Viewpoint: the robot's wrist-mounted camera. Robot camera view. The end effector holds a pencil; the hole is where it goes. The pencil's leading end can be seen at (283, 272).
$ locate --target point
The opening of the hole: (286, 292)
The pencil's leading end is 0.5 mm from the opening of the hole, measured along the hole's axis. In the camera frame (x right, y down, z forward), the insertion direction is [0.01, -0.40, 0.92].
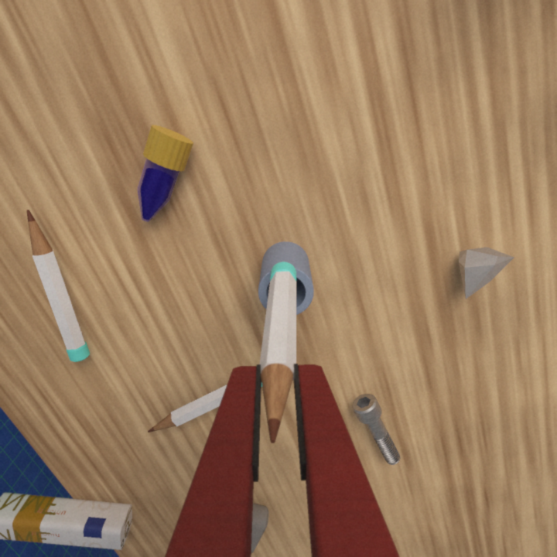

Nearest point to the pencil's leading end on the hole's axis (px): (286, 293)
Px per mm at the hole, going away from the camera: 2.0
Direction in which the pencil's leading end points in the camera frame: [0.04, -0.47, 0.88]
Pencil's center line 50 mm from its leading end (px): (279, 344)
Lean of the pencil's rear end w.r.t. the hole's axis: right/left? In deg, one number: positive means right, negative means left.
-2
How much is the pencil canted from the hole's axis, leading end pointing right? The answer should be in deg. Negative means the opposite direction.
2
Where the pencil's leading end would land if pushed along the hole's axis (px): (283, 271)
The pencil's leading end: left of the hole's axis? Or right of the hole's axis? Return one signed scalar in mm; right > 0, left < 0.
-0.9
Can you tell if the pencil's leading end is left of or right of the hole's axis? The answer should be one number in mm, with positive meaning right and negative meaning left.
-0.9
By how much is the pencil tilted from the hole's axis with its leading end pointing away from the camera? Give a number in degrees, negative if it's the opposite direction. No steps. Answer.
-5
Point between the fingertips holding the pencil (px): (277, 371)
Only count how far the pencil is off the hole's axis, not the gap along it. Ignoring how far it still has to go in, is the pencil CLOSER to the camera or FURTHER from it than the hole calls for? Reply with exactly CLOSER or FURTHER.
CLOSER
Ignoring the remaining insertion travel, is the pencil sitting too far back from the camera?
No.
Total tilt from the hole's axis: 5 deg
